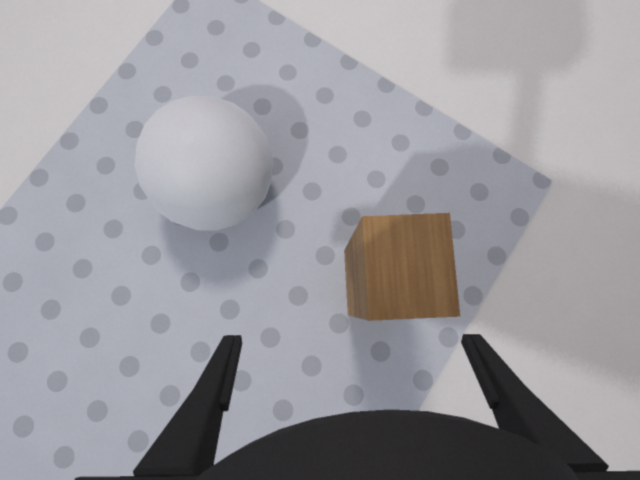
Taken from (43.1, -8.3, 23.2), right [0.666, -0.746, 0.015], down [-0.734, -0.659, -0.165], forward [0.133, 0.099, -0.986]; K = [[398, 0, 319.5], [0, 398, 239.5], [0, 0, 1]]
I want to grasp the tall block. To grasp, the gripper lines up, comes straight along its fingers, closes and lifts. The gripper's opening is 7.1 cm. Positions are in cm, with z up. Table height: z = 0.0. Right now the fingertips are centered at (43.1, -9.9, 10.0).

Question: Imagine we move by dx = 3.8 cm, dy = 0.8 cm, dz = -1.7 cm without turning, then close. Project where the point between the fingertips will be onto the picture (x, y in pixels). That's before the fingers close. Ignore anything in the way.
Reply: (398, 243)

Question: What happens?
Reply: It's held firmly, and lifts cleanly.

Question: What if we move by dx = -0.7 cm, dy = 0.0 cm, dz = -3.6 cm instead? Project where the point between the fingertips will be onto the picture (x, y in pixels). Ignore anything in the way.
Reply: (333, 343)
